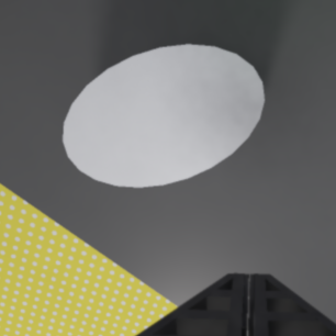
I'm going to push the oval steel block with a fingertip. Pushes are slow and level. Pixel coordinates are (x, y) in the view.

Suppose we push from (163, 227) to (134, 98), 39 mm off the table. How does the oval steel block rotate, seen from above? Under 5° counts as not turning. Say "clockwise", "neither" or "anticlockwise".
clockwise
